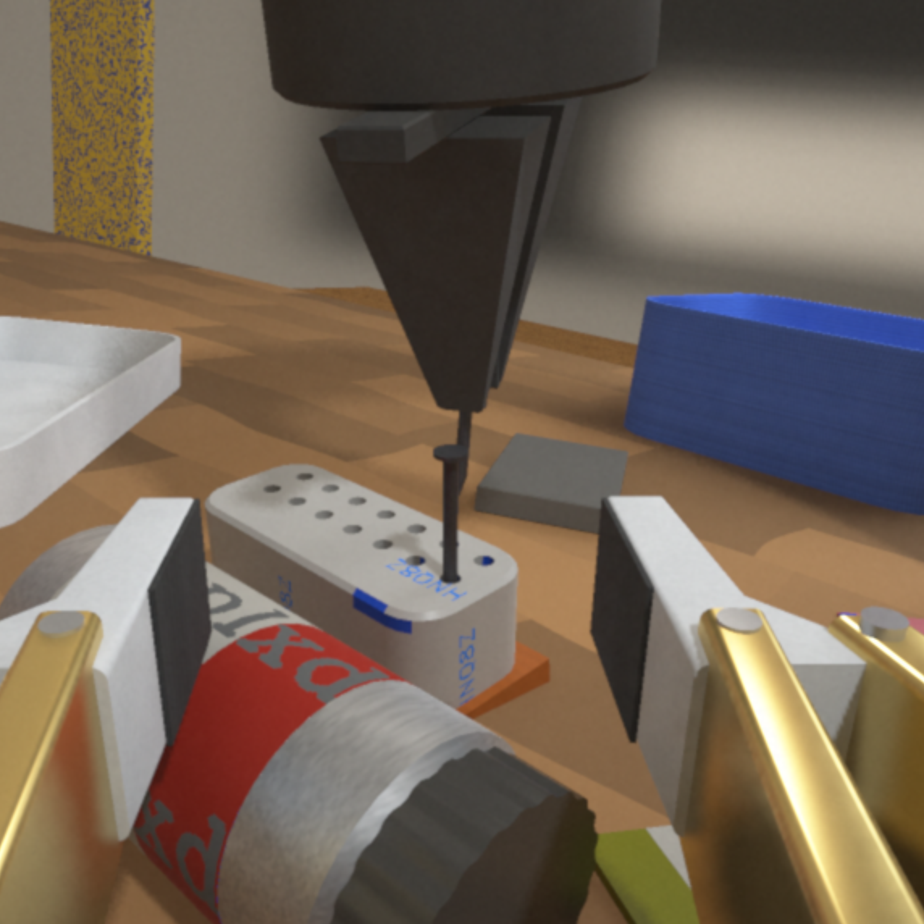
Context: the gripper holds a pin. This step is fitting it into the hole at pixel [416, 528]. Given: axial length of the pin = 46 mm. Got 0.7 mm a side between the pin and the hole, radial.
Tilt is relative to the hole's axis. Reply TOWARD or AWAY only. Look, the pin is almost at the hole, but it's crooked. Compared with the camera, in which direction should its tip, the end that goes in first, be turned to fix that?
AWAY
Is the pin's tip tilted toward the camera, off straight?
Yes.
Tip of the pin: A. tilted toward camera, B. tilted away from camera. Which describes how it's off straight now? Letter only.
A
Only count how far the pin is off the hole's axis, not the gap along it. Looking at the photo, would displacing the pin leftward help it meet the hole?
Yes
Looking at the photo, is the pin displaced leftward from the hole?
No
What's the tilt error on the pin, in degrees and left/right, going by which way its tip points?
5° left
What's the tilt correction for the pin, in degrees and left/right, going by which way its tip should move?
5° right
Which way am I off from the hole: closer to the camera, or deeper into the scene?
Deeper into the scene.
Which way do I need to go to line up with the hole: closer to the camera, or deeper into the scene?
Closer to the camera.
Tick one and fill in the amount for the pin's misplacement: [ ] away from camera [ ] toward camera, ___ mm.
Away from camera, 6.5 mm
